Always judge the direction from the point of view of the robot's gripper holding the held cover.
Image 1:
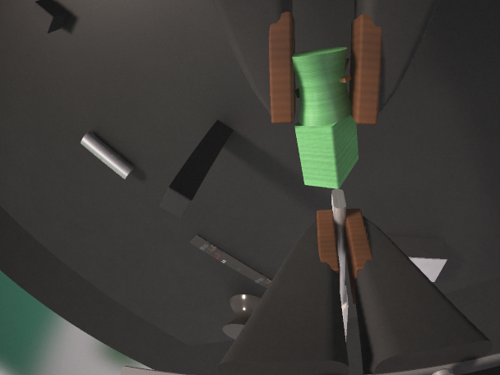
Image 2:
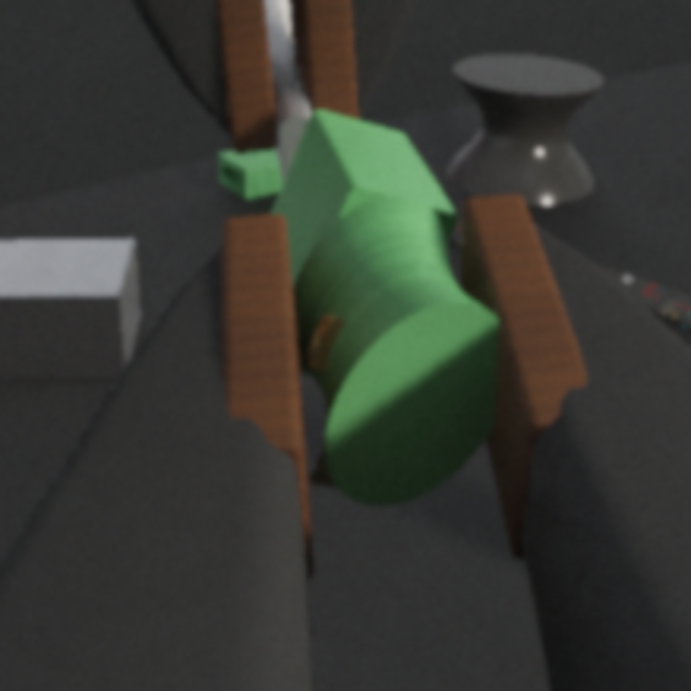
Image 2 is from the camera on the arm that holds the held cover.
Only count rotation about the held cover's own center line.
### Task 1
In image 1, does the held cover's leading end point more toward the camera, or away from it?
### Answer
Away
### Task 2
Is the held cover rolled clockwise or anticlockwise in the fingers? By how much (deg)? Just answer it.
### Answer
Clockwise, 25 degrees
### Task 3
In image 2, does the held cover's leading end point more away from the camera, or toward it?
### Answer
Away
